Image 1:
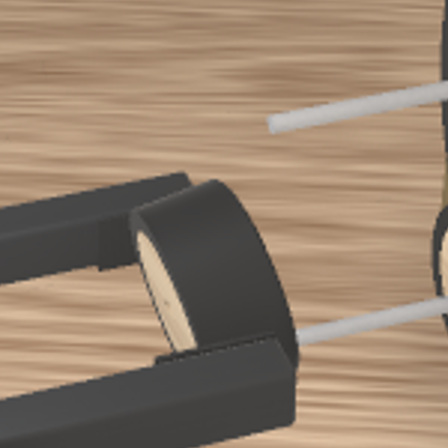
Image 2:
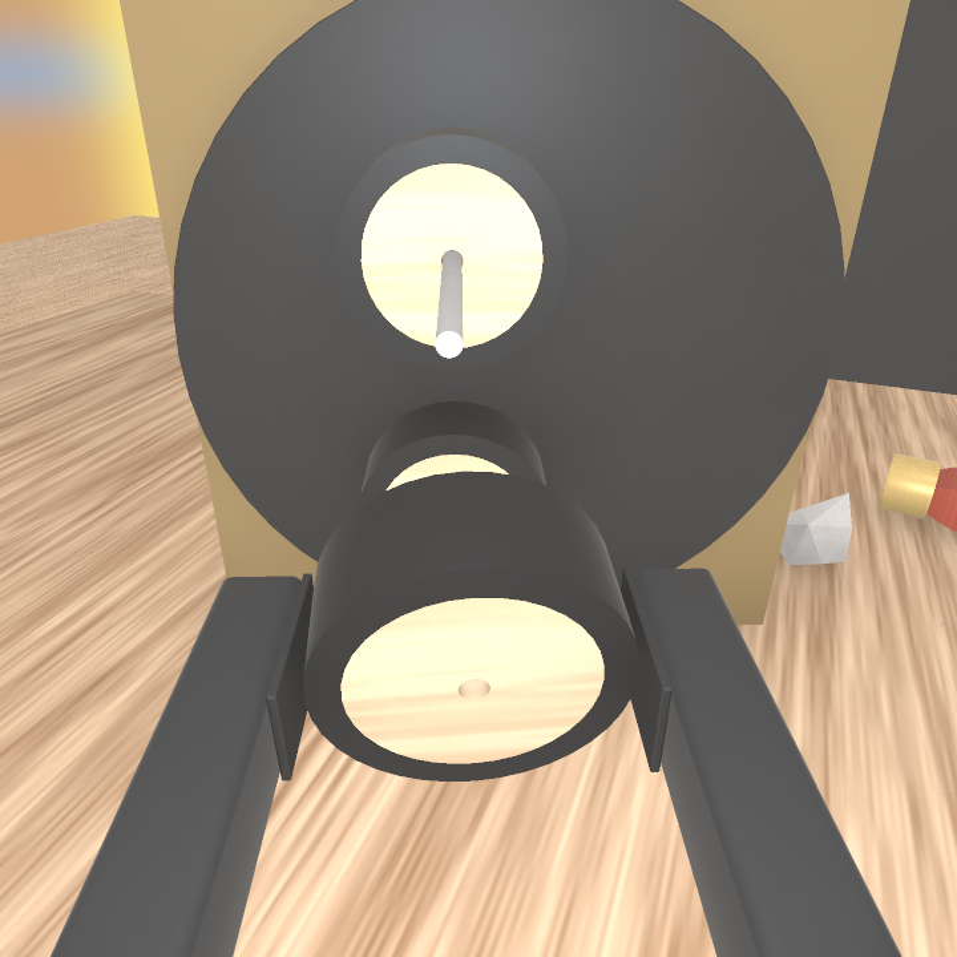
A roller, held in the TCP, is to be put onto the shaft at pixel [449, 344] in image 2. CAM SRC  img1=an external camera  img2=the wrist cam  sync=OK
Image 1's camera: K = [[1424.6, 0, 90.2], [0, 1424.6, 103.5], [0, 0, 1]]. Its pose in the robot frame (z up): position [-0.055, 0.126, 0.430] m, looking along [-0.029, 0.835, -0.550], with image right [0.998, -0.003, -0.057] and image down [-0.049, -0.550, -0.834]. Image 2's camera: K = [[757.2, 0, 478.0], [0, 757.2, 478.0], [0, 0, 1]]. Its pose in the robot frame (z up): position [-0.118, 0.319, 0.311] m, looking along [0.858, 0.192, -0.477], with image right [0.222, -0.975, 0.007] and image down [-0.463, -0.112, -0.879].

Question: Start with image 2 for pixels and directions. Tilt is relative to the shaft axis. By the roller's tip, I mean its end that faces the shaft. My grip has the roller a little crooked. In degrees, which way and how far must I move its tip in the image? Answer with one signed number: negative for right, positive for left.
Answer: -3.9°
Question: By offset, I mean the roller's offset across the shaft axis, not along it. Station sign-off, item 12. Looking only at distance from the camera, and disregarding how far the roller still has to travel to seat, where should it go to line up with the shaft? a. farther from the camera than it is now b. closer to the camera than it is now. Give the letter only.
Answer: b
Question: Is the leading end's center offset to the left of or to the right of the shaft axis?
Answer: Right
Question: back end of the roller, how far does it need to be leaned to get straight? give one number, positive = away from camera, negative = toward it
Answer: -9.2°
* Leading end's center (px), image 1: (254, 275)
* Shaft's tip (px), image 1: (271, 124)
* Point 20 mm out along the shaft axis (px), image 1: (166, 144)
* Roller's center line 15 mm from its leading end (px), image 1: (184, 304)
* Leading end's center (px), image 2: (463, 583)
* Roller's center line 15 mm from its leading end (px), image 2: (472, 669)
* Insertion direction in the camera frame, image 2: [-0.02, -0.48, 0.88]
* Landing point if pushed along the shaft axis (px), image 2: (463, 569)
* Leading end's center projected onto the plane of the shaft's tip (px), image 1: (271, 272)
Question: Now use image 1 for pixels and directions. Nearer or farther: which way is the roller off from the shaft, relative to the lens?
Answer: Farther
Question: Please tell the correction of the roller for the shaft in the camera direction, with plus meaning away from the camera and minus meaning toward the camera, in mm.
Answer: -20.2 mm
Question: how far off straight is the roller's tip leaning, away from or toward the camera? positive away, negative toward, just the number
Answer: -2.9°
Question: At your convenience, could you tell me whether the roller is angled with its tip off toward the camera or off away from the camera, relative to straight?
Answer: Toward
